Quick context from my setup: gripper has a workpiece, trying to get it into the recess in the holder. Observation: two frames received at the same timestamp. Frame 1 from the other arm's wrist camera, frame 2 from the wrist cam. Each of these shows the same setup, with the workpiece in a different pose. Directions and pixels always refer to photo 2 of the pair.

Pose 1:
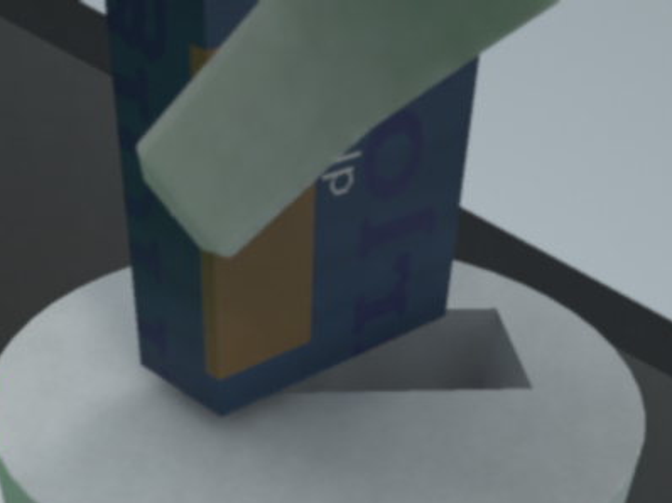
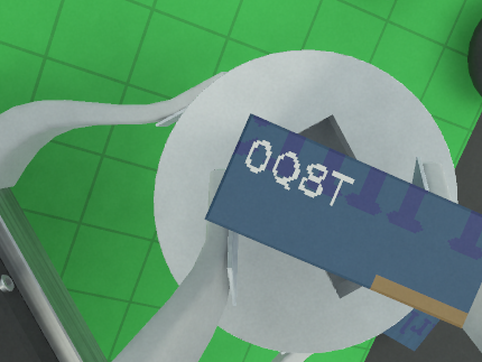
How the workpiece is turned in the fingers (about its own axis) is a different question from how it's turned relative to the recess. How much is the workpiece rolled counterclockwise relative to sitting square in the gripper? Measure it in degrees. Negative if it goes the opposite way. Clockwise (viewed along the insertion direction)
-25
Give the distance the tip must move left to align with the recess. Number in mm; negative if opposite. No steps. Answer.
-4.1
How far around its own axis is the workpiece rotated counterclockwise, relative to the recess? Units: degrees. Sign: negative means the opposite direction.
+38

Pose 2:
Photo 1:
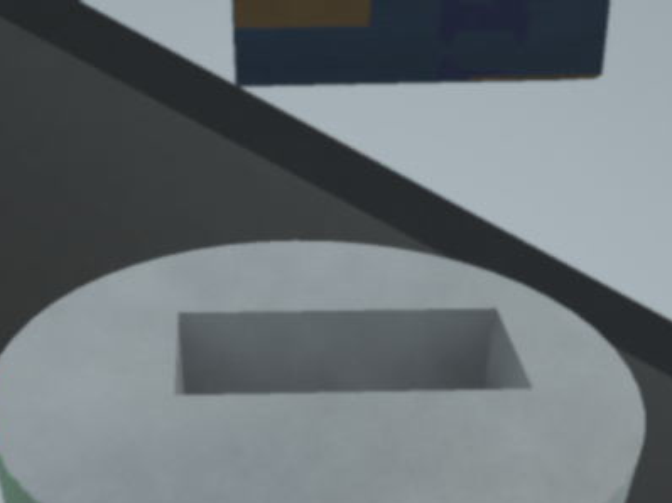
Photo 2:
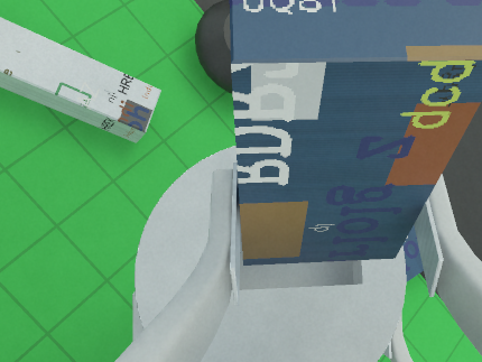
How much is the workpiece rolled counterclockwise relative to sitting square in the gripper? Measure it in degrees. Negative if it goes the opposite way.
+1
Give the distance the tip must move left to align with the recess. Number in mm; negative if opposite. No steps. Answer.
+4.6
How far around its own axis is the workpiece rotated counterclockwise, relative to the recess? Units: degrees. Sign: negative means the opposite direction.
0

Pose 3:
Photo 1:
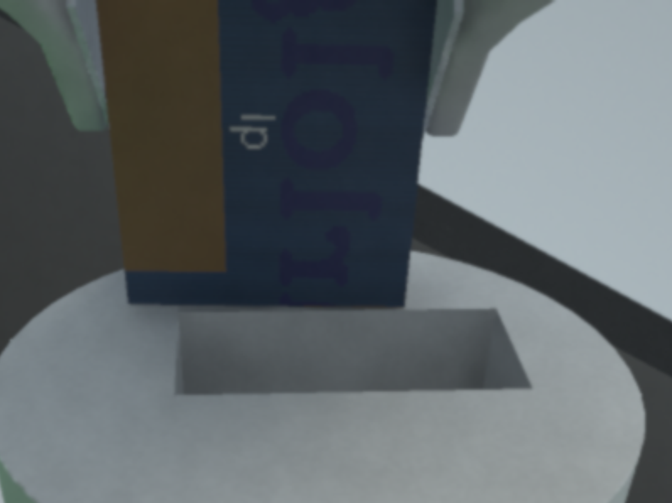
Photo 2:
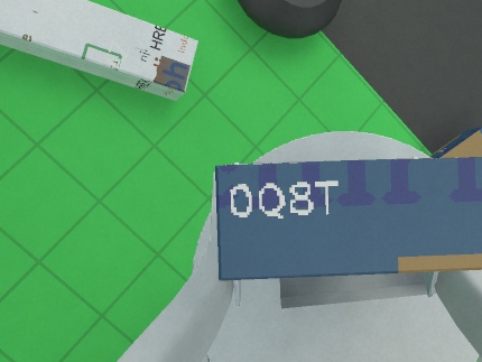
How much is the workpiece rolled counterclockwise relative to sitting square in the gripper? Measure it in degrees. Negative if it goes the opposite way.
0
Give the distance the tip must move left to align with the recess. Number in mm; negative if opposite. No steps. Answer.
-9.7
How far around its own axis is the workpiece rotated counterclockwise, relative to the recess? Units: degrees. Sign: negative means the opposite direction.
-3

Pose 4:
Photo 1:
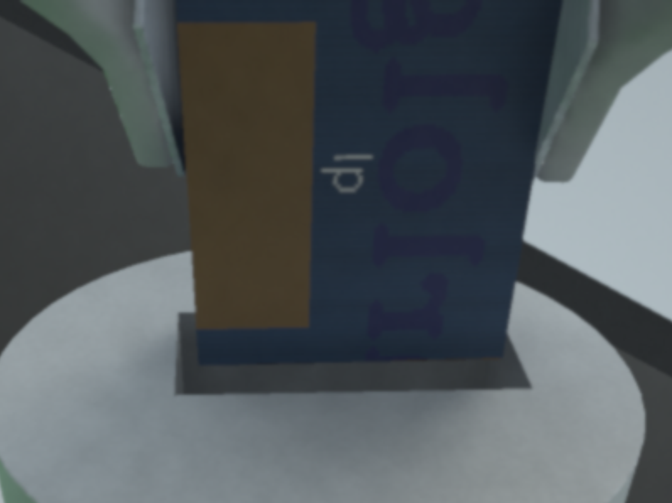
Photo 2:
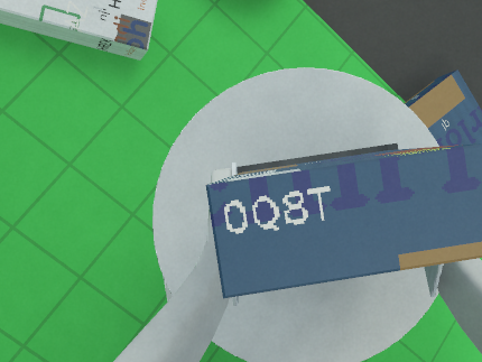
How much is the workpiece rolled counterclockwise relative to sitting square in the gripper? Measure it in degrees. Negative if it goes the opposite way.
+7
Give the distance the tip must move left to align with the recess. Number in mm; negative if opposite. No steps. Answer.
-0.3
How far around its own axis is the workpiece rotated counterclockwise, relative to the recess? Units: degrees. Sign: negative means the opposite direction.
0

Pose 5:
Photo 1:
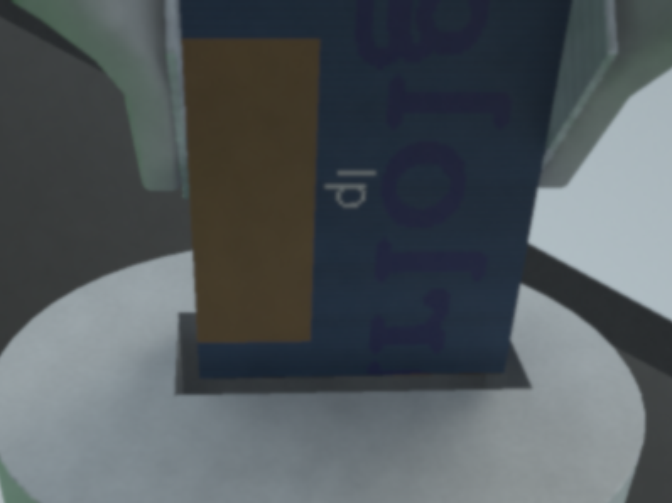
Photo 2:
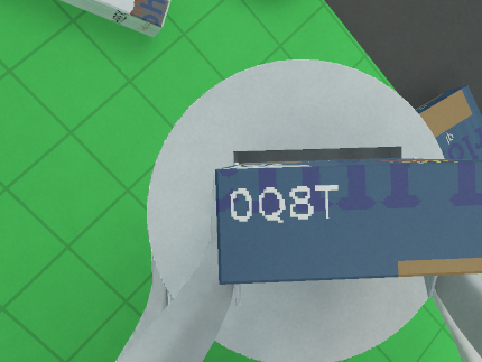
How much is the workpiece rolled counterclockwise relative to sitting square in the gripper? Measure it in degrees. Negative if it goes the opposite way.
0
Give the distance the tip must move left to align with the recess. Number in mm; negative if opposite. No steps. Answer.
0.0
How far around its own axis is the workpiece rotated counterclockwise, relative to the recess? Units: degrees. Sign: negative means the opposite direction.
0

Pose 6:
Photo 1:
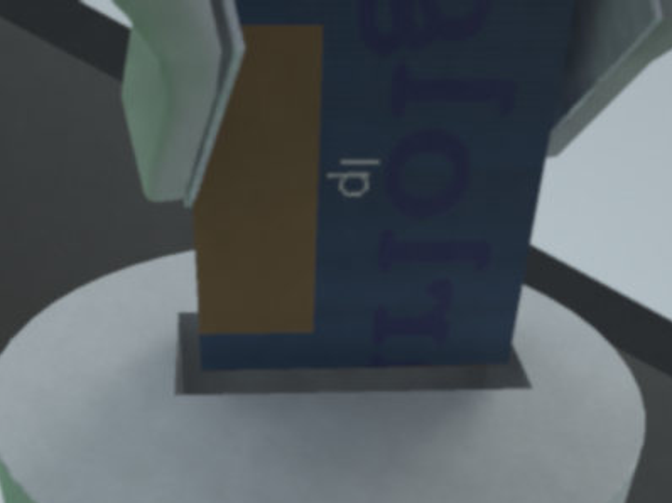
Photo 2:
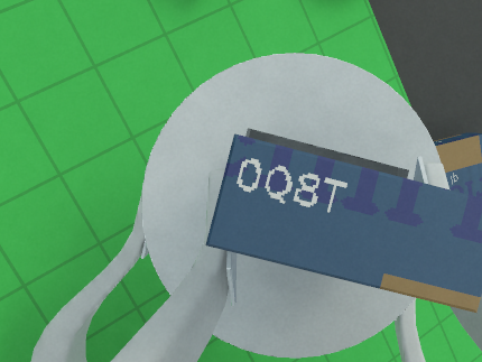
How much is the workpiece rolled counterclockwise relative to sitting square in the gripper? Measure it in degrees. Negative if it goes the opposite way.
-16
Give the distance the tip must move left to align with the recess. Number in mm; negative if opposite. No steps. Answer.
+0.2
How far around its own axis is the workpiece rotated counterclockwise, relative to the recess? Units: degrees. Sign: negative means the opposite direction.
0
